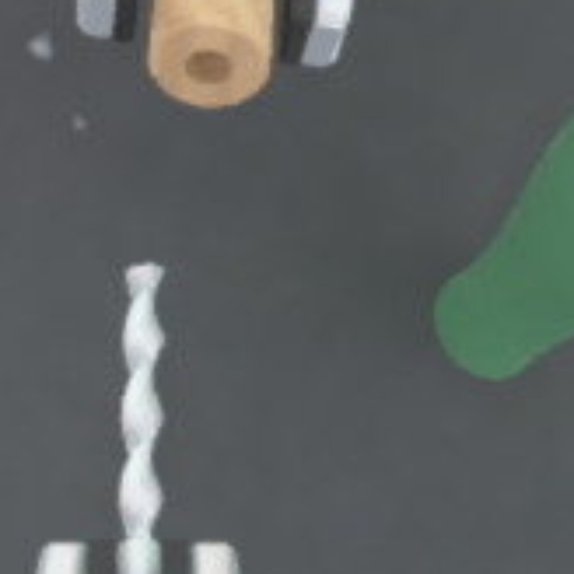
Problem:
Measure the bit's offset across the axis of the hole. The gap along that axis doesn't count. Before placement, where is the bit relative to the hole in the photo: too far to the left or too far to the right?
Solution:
It's too far to the left.
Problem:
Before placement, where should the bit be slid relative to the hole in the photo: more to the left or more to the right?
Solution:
It should be slid more to the right.
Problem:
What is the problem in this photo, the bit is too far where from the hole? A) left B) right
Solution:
A
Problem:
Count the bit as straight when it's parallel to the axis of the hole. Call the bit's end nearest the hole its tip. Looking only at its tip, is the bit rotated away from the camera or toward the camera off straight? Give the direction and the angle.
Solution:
Away from the camera, 7°
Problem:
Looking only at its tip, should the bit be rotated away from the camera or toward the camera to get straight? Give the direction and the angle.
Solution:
Toward the camera, 7°
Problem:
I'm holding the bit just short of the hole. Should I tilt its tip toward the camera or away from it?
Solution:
Toward the camera.
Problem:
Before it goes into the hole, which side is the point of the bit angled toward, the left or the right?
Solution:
It's angled toward the left.
